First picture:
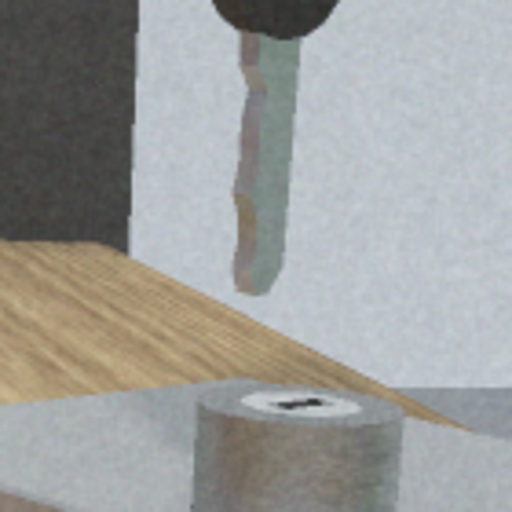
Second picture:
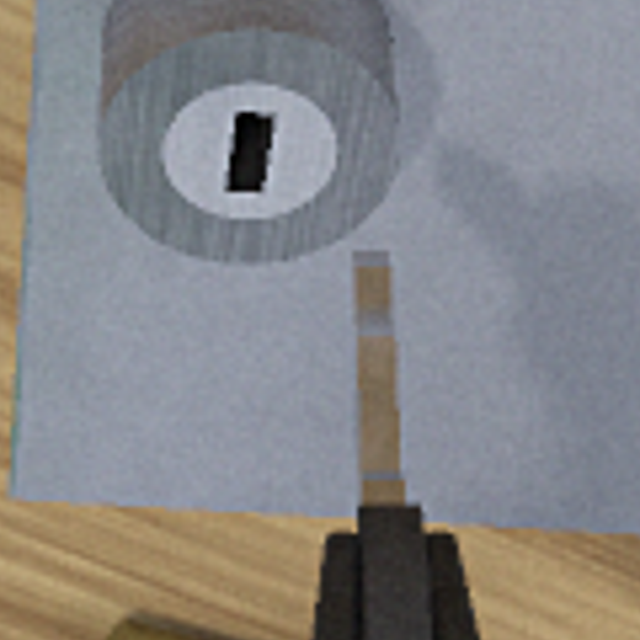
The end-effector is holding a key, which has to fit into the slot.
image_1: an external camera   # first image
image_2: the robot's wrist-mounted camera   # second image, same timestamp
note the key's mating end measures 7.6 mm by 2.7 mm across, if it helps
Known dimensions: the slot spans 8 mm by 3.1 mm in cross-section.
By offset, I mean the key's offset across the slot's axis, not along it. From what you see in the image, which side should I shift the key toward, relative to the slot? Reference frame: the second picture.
The left
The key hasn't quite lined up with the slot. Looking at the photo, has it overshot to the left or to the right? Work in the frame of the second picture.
It has overshot to the right.
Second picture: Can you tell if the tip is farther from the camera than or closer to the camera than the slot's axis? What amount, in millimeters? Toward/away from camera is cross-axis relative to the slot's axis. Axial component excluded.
Farther, 1.7 mm
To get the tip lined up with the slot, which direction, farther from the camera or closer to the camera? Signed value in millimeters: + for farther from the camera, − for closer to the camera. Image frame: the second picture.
-1.7
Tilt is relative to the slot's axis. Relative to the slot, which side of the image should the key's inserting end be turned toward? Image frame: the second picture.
Left
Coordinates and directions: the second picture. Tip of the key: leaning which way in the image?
Right
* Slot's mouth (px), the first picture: [301, 404]
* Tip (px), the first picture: [251, 293]
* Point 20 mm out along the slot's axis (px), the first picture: [312, 228]
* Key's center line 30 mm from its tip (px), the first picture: [271, 25]
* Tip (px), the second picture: [370, 262]
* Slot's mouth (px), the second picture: [250, 152]
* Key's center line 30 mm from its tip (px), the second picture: [383, 567]
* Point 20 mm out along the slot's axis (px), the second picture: [257, 334]
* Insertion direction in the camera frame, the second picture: [-0.03, -0.76, 0.65]
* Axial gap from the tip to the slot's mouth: 11.4 mm
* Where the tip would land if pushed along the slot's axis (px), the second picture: [361, 162]
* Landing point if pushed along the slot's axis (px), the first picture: [246, 390]
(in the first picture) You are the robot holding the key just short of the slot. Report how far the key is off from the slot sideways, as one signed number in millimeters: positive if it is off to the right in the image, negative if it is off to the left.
-6.3 mm
